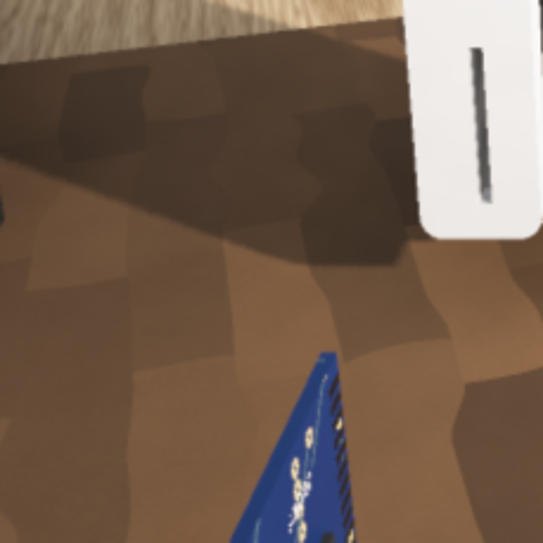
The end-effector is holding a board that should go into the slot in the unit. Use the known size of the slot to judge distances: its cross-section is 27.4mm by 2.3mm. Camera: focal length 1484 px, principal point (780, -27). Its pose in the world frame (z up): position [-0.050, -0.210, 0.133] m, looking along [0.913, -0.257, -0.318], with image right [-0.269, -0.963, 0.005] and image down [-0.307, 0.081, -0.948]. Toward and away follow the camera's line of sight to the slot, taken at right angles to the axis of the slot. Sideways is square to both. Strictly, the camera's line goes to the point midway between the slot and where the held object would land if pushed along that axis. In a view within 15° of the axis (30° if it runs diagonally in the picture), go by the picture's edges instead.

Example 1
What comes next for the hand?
It's lined up and straight, so slide it straight in.

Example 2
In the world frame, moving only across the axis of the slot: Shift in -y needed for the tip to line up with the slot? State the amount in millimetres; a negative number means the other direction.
0

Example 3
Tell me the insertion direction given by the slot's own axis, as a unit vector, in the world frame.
[0.97, -0.25, 0.00]

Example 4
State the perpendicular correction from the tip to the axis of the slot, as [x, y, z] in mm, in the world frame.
[0.0, 0.0, 0.0]

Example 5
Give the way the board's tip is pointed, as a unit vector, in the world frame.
[0.97, -0.25, 0.00]

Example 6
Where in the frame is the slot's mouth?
(480, 127)

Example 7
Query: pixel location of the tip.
(340, 460)

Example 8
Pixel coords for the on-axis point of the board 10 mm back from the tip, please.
(314, 523)

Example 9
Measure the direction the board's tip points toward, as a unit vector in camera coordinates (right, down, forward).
[-0.02, -0.32, 0.95]

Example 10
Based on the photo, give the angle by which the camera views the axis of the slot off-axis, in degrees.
26 deg

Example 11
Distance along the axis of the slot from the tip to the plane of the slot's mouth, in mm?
85 mm

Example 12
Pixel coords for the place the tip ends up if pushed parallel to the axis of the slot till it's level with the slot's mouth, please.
(480, 127)
